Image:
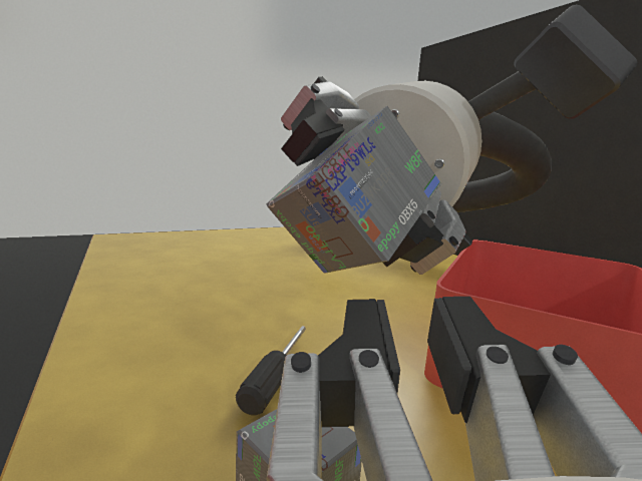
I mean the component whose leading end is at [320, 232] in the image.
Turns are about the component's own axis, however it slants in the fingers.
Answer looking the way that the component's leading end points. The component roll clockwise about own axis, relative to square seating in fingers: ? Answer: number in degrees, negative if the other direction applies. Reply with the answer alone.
-15
